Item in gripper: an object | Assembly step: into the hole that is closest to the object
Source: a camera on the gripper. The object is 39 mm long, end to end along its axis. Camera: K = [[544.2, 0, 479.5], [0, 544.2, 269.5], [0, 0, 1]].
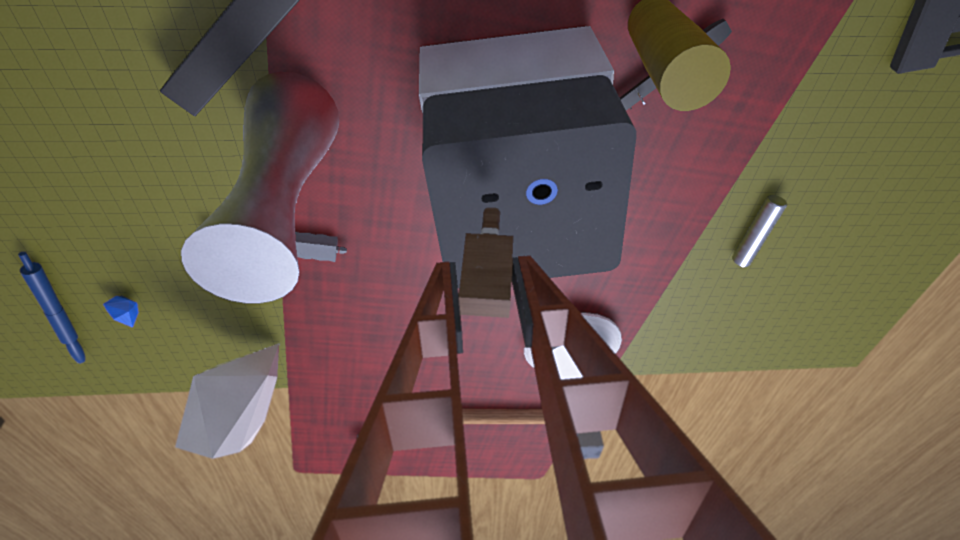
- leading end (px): (491, 210)
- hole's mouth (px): (490, 198)
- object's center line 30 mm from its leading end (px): (486, 283)
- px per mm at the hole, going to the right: 2.9
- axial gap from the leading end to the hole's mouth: 8.3 mm
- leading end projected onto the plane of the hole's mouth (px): (489, 195)
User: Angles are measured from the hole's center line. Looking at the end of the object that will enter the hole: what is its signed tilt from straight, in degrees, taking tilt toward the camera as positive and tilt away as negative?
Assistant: 7°
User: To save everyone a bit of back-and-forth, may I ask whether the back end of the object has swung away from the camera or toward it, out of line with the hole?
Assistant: Away
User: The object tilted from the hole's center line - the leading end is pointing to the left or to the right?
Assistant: right
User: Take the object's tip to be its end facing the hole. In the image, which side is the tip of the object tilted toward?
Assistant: Right
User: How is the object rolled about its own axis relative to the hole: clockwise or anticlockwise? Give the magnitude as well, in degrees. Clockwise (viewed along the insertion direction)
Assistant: clockwise, 6°
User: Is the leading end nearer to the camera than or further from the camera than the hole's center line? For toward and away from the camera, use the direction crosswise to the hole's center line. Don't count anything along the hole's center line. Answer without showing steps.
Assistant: nearer
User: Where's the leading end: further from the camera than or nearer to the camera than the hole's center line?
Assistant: nearer
